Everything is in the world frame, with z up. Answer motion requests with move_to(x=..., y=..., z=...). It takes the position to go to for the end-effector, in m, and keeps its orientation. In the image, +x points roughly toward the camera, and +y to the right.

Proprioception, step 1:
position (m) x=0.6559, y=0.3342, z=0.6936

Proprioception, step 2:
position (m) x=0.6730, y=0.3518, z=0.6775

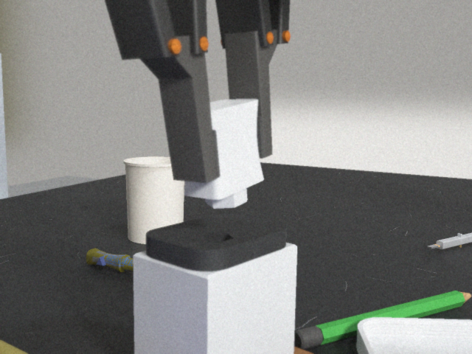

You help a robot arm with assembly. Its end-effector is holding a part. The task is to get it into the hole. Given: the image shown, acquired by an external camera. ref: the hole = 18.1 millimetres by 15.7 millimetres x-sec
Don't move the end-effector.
move_to(x=0.6730, y=0.3518, z=0.6775)

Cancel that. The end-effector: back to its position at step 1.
move_to(x=0.6559, y=0.3342, z=0.6936)
